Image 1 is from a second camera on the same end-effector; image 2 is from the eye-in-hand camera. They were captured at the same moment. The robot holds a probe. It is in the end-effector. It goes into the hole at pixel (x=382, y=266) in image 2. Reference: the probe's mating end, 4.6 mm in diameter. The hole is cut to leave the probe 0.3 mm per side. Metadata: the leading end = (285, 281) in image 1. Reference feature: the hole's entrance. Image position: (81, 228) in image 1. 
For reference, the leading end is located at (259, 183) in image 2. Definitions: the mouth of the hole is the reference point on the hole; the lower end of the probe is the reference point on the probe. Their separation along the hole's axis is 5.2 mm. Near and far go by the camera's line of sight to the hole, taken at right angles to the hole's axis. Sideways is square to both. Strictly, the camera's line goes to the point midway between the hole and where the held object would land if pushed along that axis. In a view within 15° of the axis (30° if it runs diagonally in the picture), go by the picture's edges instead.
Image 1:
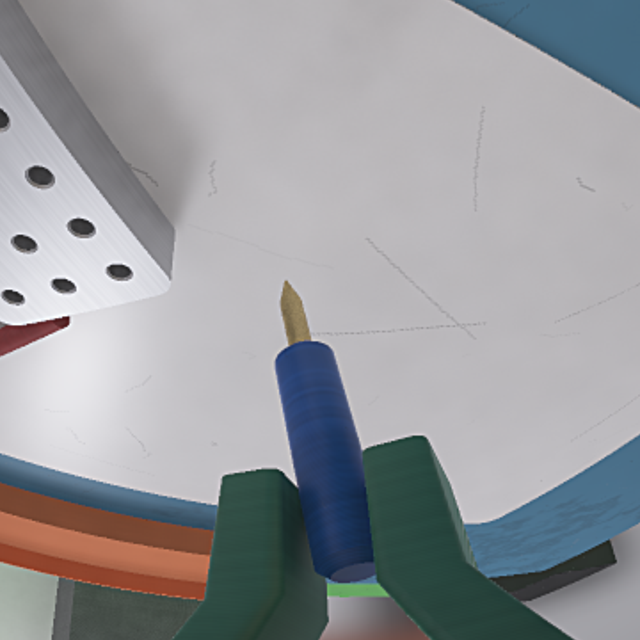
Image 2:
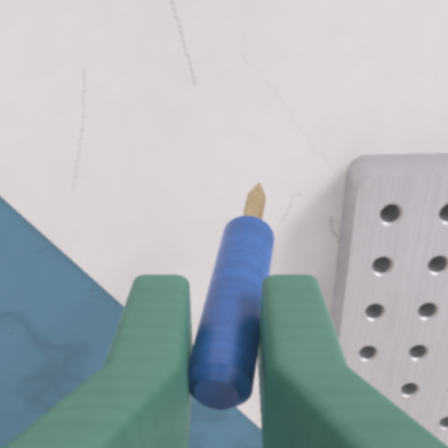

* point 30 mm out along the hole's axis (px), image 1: (54, 344)
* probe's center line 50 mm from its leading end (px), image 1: (332, 476)
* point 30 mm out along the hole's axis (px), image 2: (410, 329)
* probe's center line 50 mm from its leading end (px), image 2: (231, 319)
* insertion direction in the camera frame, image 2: [0.00, -0.59, 0.81]
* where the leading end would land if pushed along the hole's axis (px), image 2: (258, 175)
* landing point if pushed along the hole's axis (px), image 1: (284, 263)
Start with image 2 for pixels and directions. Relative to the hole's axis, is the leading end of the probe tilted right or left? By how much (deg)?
right, 11°
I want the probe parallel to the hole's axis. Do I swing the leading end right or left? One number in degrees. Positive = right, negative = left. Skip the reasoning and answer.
-11
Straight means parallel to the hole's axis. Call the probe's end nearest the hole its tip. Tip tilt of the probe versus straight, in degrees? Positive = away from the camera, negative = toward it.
-4°
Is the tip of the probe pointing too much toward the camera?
Yes
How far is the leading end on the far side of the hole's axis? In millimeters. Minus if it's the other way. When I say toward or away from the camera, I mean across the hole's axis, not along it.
-37.8
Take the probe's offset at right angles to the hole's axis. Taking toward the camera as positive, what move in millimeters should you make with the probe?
-37.8 mm
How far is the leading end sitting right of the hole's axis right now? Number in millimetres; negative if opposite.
-23.6
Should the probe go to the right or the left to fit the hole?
It should go to the right.
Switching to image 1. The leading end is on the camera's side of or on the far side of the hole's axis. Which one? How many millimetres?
far side, 5.4 mm
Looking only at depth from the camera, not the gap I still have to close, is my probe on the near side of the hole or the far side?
It's on the far side.
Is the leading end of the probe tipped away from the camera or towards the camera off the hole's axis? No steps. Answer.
away
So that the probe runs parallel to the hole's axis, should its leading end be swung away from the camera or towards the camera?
towards
